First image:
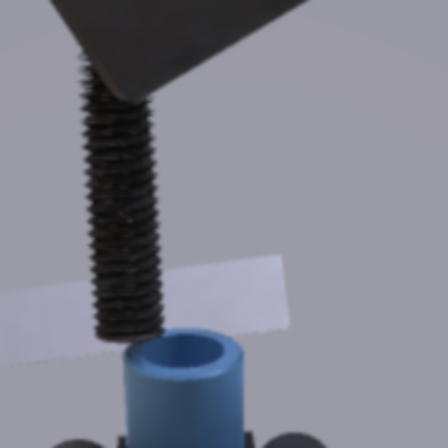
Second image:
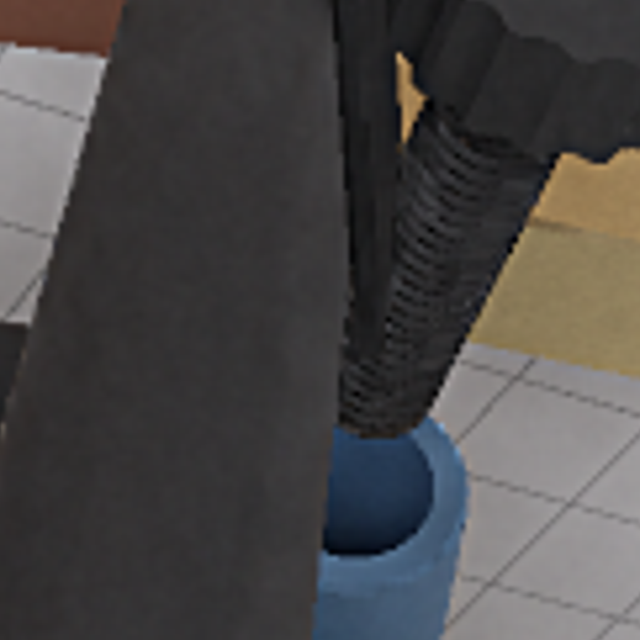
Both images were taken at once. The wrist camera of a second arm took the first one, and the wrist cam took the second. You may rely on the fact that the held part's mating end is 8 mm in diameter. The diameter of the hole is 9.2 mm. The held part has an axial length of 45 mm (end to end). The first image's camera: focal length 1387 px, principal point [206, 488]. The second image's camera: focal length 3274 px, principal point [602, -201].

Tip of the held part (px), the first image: [130, 335]
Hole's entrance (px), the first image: [182, 350]
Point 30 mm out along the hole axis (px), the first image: [173, 71]
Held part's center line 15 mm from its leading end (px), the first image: [122, 195]
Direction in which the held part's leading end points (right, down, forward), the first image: [0.04, 0.94, 0.34]
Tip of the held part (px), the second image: [368, 383]
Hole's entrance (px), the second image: [354, 485]
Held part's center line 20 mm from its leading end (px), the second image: [462, 190]
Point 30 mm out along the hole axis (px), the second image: [397, 188]
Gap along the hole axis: 1.7 mm
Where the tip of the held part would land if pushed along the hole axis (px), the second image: [366, 398]
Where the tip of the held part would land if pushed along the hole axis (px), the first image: [130, 349]
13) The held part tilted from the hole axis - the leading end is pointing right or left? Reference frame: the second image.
Left
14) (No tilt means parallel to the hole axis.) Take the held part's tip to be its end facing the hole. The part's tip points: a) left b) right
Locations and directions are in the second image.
a
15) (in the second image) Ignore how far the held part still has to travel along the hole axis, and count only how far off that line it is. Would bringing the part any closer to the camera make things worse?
No
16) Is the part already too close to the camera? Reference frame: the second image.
No
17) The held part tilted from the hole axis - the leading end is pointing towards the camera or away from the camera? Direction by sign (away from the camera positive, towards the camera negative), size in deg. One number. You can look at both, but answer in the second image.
-2
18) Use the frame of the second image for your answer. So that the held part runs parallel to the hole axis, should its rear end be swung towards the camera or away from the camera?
Towards
